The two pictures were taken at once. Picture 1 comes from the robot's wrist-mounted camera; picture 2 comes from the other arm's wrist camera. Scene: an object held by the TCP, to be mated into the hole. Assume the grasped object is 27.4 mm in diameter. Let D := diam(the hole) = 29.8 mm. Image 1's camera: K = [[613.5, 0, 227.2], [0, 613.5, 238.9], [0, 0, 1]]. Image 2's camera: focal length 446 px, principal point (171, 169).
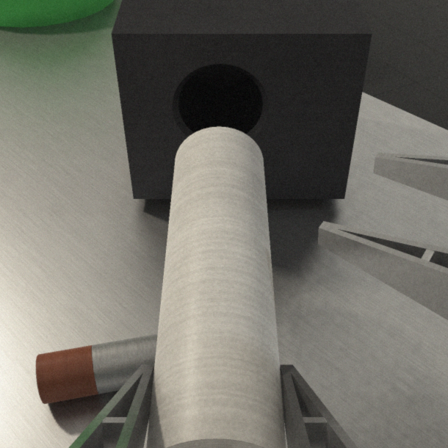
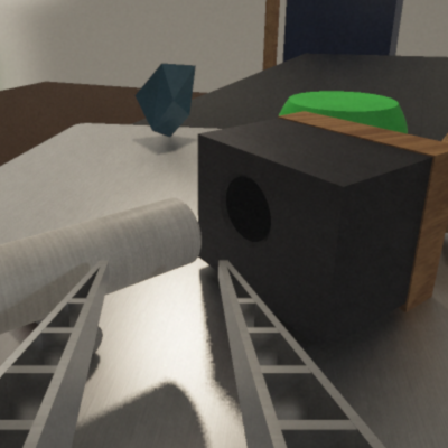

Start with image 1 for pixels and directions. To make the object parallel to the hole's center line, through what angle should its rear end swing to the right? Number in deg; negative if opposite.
0
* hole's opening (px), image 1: (220, 108)
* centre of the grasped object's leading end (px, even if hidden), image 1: (219, 160)
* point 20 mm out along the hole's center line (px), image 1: (220, 140)
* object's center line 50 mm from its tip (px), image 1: (218, 276)
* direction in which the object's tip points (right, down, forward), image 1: [0.00, -0.68, 0.73]
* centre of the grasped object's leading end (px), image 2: (184, 229)
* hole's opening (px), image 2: (243, 210)
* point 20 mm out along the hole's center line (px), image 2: (207, 222)
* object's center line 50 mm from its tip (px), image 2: (65, 267)
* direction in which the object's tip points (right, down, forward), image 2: [0.84, -0.20, 0.50]
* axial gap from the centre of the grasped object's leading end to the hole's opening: 31.2 mm
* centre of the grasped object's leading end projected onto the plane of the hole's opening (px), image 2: (243, 210)
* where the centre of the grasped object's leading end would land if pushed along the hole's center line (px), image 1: (220, 108)
